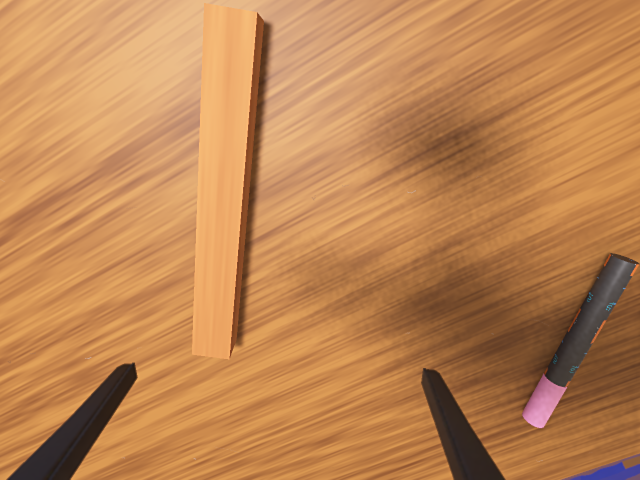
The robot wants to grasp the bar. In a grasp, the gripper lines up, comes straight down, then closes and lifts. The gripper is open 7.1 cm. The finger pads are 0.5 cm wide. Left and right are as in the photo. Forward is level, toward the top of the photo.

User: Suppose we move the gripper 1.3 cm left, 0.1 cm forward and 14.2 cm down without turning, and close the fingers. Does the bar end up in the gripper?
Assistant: No

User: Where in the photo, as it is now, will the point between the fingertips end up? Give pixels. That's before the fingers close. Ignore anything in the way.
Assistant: [284, 207]

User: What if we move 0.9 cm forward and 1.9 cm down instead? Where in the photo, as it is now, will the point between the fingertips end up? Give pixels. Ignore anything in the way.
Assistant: [285, 301]

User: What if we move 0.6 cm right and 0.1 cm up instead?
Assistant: [303, 376]

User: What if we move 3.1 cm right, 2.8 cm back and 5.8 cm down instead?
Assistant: [371, 330]

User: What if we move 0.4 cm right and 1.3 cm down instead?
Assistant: [296, 341]
